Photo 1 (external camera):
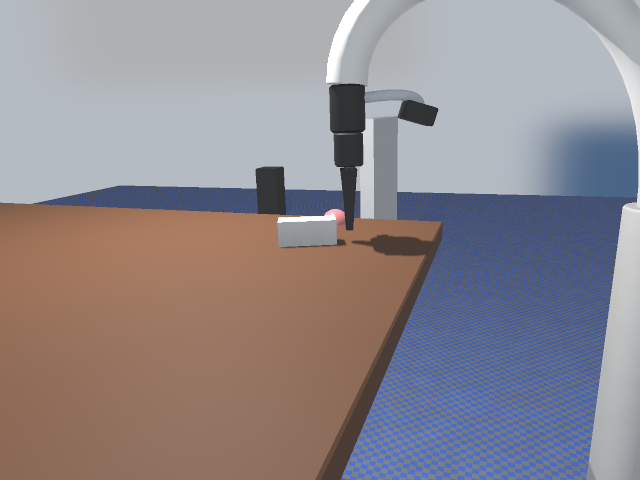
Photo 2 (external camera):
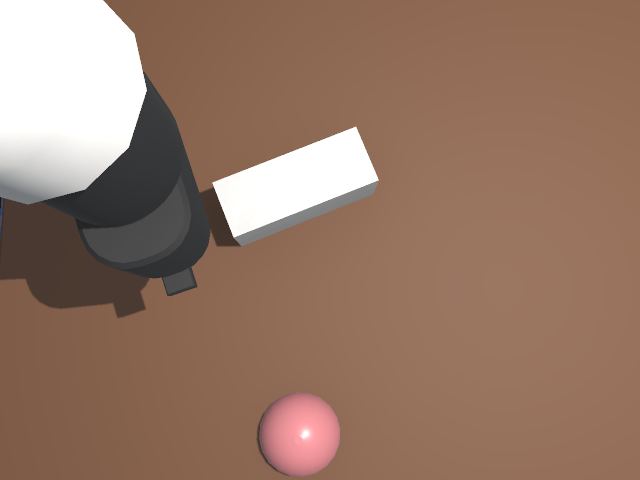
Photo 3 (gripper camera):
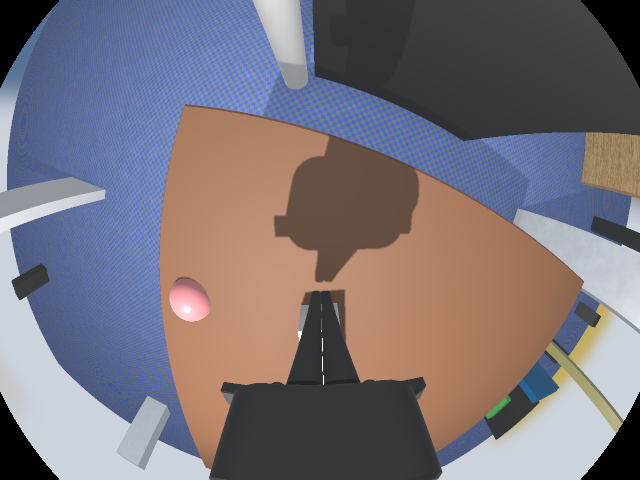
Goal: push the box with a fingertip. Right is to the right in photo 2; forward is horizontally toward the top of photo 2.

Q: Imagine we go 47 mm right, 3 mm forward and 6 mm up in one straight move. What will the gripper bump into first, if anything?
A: The box
